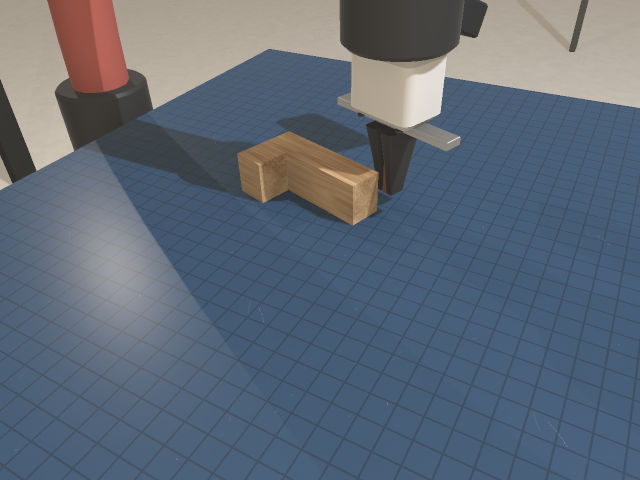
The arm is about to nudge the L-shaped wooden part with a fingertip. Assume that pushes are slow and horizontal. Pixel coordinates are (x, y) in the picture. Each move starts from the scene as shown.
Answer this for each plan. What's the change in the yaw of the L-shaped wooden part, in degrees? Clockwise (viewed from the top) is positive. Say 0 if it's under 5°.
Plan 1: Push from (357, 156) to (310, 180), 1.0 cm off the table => 0
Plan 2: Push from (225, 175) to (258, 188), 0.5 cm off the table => -10
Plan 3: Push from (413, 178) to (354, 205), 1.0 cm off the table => 22
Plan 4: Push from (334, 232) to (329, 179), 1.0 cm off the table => -39
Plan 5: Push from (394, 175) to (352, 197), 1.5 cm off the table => 21
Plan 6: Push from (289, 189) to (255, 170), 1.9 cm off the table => 18
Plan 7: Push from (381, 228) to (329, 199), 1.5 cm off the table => 0
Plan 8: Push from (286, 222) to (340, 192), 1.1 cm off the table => -24
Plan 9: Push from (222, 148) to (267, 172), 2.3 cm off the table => -19
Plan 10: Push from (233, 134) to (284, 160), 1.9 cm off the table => 0
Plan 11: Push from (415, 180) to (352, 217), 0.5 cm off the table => 28
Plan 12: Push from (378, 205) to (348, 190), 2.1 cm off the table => 0
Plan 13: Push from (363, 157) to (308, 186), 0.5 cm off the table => 0
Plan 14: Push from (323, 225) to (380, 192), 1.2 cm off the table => -33
